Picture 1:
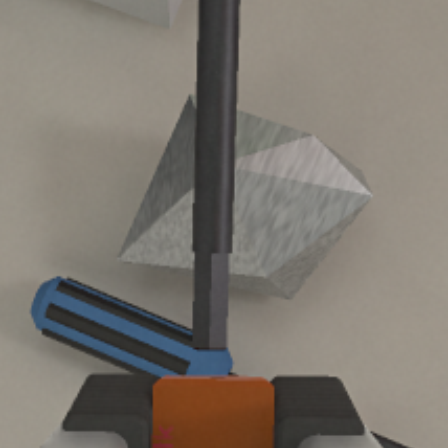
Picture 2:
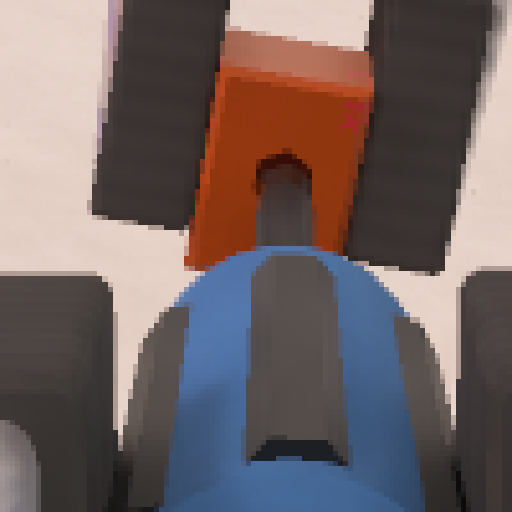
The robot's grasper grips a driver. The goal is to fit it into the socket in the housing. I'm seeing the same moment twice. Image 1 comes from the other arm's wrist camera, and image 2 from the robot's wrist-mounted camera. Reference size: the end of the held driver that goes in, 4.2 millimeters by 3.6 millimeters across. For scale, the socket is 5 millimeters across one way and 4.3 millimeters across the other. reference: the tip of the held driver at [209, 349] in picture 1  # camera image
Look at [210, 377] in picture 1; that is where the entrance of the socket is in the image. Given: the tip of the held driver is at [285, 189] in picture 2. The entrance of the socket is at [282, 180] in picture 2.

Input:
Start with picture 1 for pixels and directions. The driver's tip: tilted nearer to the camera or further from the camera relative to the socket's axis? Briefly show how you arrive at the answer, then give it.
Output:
If it were straight, the driver would be seen about 90° from end-on
It's seen about 86° from end-on
Its rear end leans 90 - 86 = 4° nearer to the camera, so its tip points further from the camera
=> Further
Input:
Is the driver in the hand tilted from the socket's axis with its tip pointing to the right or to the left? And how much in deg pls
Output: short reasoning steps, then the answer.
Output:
Tip at [209, 349]
20 mm back along its center line: [214, 152]
If it were straight, that would be at [212, 154]
The difference has a component of 2.6 px to the right
At about 9.74 px/mm, that's 2.6 / 9.74 = 0.3 mm
Its rear end leans asin(0.3 / 20) = 1° that way, so its tip points to the left
=> 1° left
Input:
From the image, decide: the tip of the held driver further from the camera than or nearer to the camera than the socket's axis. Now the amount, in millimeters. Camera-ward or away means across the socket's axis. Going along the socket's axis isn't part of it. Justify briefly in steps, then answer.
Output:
Picture 1: tip at [209, 349], socket at [210, 377]
Picture 2: tip at [285, 189], socket at [282, 180]
Let g be the gap along the axis, d the offset away from picture 1's camera, and s the offset to the right in picture 1
s ≈ -0.2 mm
In picture 1 it looks 2.9 mm out along the axis: 1.0 g + 0.02 d = 2.9
In picture 2 it looks 0.7 mm out along the axis: 0.23 g + 0.96 d - 0.17 s = 0.7
Solving: g = 2.9 mm, d = 0.0 mm
=> 0.0 mm
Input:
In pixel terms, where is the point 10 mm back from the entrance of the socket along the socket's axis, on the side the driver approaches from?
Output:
[212, 281]
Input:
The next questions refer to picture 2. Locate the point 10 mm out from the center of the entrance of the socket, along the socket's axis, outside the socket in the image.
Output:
[282, 211]
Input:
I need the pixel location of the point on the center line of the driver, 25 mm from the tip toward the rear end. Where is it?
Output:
[285, 247]
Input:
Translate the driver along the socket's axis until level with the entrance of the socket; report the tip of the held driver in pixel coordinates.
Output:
[285, 180]
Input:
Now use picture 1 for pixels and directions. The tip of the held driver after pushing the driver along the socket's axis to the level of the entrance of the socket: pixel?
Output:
[208, 377]
